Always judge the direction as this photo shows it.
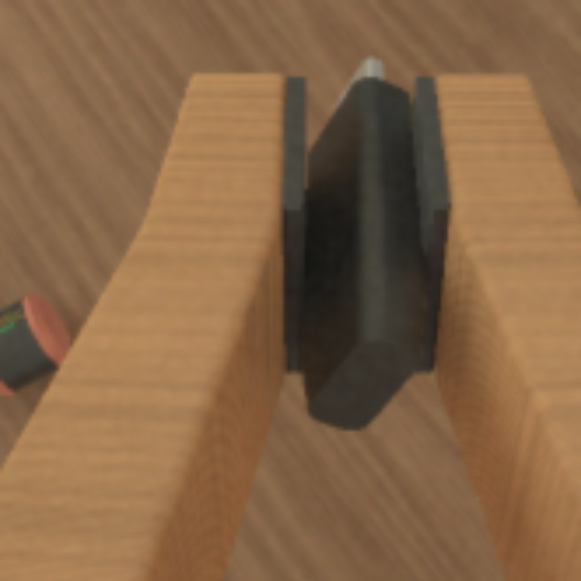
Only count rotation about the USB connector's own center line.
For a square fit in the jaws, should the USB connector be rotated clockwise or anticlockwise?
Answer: anticlockwise

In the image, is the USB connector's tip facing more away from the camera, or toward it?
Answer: away

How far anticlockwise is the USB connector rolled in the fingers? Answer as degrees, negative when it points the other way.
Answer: -27
